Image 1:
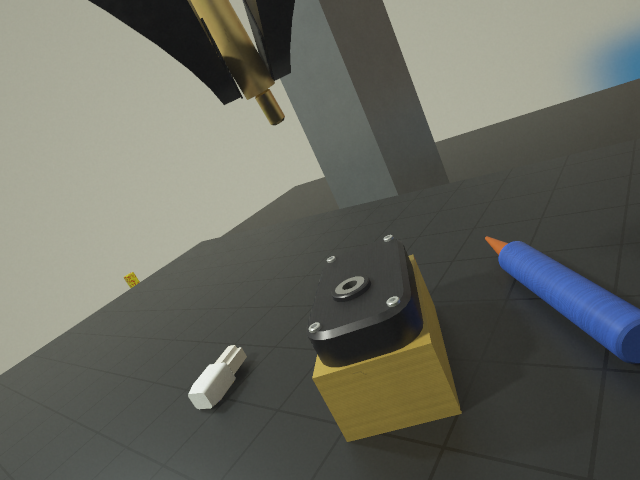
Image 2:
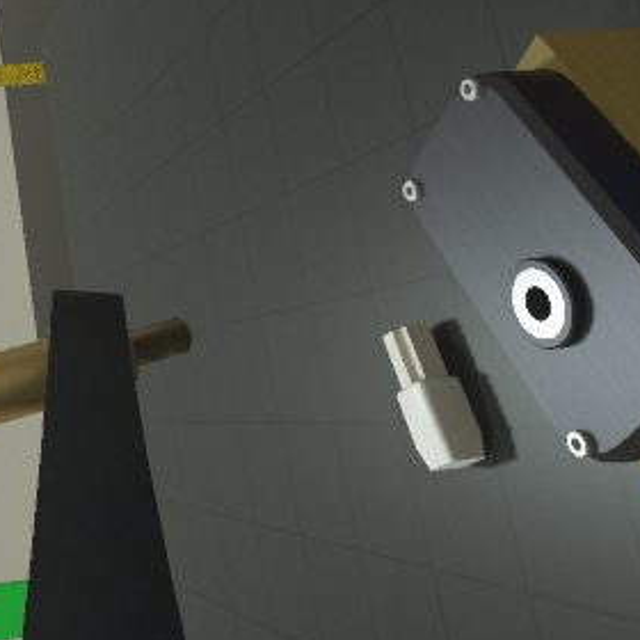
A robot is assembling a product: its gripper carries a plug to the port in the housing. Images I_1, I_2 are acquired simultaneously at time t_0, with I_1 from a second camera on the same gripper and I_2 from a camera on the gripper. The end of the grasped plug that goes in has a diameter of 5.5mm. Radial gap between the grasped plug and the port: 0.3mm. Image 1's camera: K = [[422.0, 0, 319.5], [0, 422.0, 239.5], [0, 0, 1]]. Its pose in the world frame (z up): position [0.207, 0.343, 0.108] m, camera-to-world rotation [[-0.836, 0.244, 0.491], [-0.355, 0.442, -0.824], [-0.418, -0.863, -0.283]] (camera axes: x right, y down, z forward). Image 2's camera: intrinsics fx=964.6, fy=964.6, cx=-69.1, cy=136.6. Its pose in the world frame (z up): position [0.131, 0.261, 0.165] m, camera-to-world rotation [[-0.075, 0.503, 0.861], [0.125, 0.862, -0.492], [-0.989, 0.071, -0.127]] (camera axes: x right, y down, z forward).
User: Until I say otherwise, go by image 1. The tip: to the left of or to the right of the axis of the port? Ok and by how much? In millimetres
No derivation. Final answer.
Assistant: Right, 2.1 mm

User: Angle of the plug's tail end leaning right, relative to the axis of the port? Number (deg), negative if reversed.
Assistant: -5

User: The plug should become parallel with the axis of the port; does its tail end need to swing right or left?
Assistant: Right

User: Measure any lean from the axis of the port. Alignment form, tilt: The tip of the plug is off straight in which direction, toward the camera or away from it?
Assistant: The tip is off straight by 8° away from the camera.

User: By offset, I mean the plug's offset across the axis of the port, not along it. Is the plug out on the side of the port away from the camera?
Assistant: No

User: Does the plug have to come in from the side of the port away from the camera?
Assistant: No
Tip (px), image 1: (279, 122)
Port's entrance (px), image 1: (349, 285)
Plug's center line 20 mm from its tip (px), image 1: (245, 64)
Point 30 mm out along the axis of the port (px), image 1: (315, 213)
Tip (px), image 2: (186, 333)
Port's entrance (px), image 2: (538, 303)
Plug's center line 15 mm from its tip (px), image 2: (99, 358)
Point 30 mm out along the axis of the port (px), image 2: (372, 320)
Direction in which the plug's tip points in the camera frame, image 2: [0.95, -0.22, 0.20]
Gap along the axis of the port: 62.9 mm
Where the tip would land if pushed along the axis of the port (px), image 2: (545, 297)
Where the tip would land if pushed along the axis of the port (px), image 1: (355, 283)
